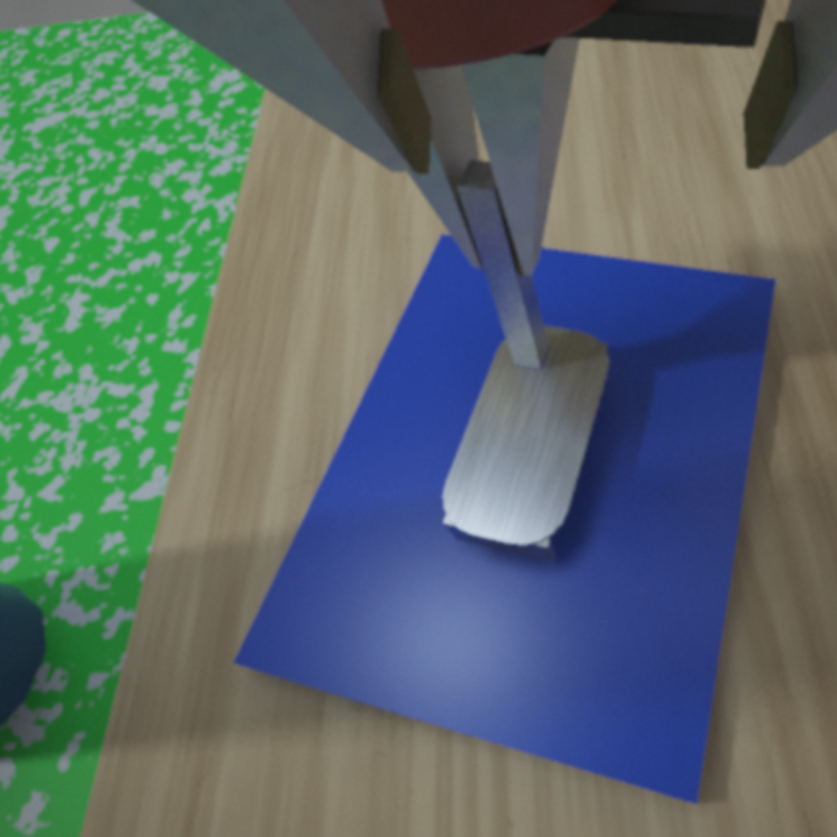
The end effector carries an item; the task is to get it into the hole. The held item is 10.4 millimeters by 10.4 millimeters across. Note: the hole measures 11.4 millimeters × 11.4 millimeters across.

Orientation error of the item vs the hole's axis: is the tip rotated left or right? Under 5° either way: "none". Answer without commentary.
none
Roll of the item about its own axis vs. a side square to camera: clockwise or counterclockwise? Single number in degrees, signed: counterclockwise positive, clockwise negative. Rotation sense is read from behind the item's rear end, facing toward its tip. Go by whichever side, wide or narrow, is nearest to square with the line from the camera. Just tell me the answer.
-30
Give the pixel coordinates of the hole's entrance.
[532, 355]
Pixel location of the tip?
[531, 355]
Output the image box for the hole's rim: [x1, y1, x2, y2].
[513, 340, 550, 370]
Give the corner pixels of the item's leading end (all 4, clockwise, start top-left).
[522, 342], [548, 346], [540, 369], [514, 364]
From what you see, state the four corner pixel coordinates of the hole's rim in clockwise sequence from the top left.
[522, 340], [550, 345], [542, 370], [513, 364]
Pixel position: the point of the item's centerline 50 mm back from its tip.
[506, 265]
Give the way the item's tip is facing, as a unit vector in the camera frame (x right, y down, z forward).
[0.10, 0.52, 0.85]
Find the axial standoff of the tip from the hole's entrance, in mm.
0 mm
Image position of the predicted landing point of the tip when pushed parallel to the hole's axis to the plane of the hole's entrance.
[531, 355]
